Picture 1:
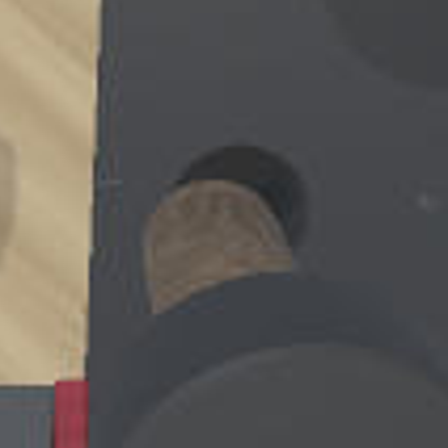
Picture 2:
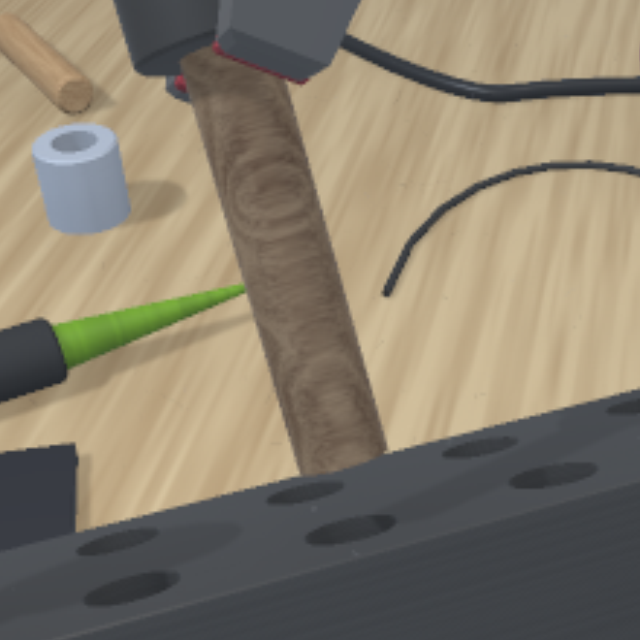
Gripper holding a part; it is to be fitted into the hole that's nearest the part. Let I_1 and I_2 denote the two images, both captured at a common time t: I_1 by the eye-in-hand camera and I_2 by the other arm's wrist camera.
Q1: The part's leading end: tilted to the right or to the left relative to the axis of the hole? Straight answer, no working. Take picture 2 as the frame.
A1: Right

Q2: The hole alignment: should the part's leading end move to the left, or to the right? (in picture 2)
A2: Left

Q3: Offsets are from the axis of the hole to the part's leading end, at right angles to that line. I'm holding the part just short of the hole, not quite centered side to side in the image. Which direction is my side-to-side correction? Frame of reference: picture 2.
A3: Leftward.

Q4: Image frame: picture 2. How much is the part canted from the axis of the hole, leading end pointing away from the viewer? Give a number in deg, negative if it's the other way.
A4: -1

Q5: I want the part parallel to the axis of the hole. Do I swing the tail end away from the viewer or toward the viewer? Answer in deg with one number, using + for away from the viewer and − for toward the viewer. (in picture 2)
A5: -1

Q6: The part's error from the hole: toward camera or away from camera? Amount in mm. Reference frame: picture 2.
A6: Toward camera, 2.6 mm.

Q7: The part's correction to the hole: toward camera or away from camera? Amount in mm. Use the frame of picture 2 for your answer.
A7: Away from camera, 2.6 mm.
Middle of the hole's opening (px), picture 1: (239, 211)
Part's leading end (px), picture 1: (212, 246)
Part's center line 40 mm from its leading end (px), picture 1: (259, 392)
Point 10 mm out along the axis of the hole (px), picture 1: (245, 244)
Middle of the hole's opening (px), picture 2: (351, 529)
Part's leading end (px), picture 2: (343, 460)
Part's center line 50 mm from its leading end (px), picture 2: (229, 58)
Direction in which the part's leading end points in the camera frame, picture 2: [0.26, 0.95, 0.18]
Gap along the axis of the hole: 9.5 mm
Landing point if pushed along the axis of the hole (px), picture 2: (359, 532)
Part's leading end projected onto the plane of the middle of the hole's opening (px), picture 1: (208, 215)
